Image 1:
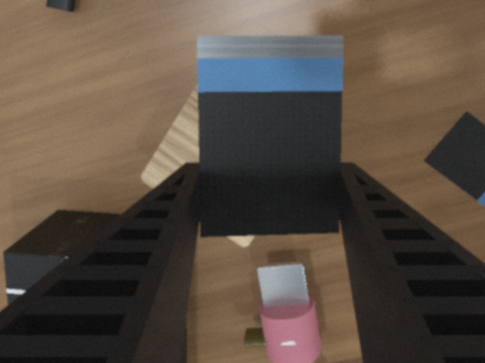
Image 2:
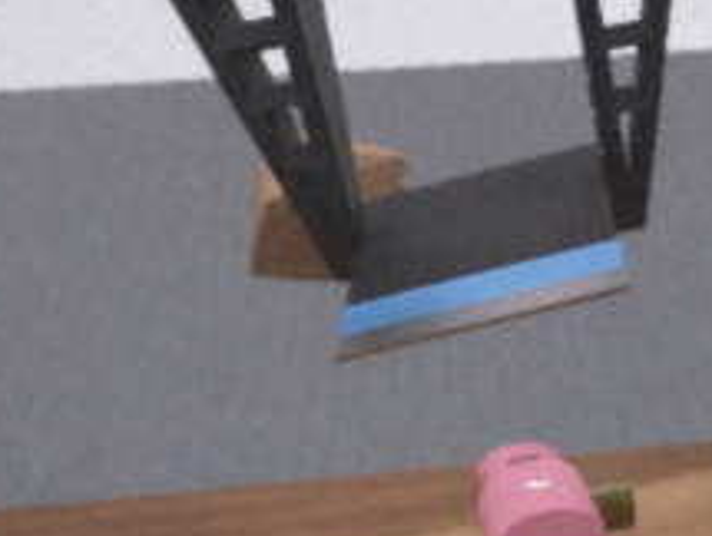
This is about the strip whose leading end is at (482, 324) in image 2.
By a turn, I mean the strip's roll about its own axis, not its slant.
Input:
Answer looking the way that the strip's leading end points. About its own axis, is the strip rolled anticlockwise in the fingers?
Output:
No
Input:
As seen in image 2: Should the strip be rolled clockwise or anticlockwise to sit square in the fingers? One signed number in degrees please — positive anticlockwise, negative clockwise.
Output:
-4
